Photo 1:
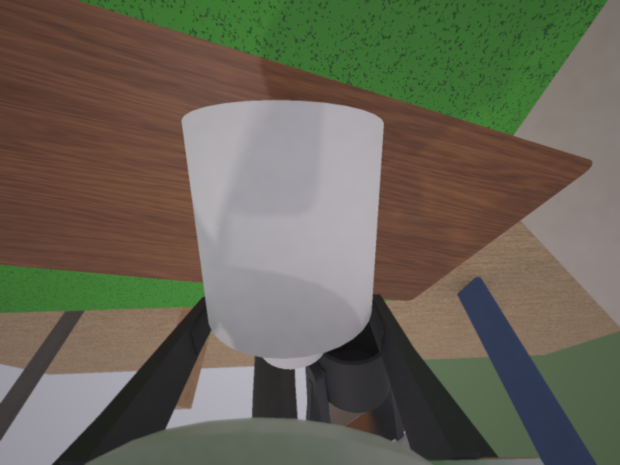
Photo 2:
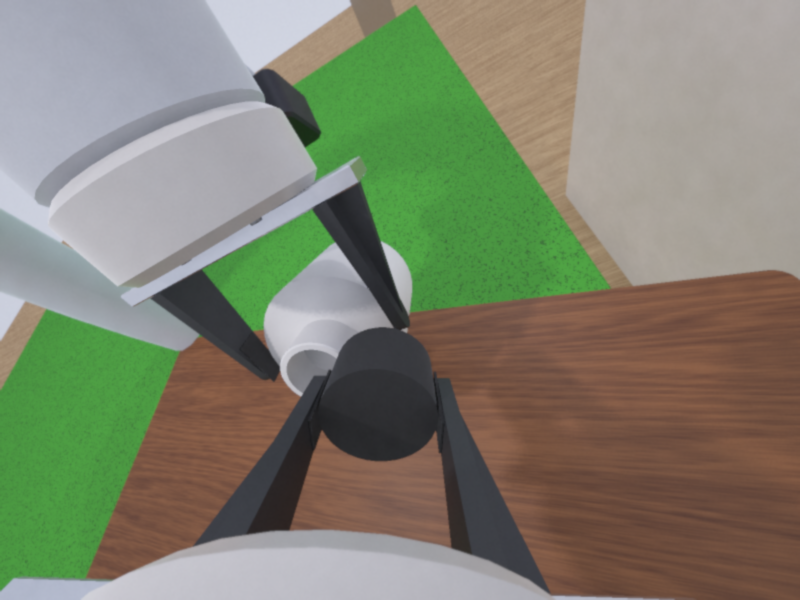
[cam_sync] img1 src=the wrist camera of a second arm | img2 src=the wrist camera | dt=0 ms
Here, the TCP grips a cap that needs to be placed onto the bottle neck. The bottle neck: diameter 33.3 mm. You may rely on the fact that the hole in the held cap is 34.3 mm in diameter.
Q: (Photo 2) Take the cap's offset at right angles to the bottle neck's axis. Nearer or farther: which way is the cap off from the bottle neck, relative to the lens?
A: Nearer
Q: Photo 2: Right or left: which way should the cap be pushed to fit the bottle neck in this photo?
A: It should be pushed to the left.
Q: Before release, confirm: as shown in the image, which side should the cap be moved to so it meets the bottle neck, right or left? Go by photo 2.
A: Left
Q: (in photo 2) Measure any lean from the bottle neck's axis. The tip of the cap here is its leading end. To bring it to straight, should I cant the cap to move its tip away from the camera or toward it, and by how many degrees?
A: Tip toward the camera, 5°
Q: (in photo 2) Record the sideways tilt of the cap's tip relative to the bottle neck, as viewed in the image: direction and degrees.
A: Left, 2°
